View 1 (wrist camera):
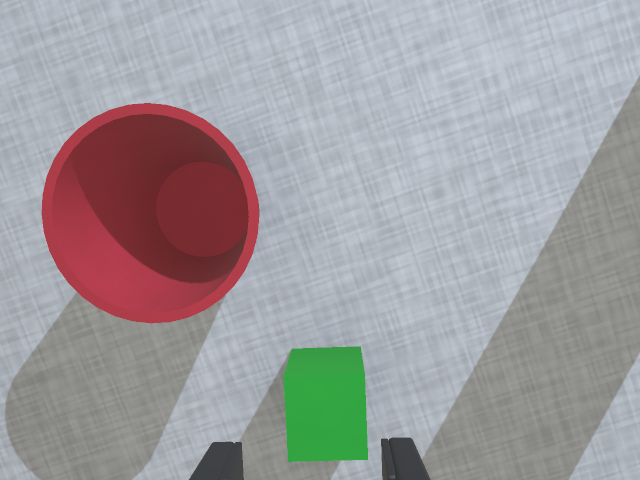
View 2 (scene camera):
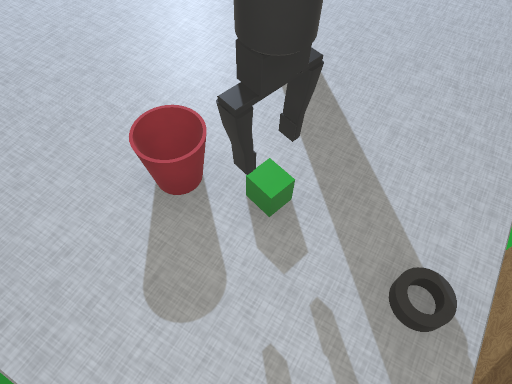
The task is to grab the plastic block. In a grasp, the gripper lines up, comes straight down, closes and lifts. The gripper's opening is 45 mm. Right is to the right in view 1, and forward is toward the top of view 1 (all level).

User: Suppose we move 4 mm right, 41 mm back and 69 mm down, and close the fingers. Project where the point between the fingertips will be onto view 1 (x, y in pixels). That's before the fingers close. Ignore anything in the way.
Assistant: [329, 473]

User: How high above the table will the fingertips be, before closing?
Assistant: 13 mm

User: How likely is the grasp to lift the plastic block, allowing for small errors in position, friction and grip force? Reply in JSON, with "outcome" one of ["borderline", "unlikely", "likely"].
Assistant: {"outcome": "unlikely"}

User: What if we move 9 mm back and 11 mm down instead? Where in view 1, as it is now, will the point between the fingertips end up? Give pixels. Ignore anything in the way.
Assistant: [313, 474]
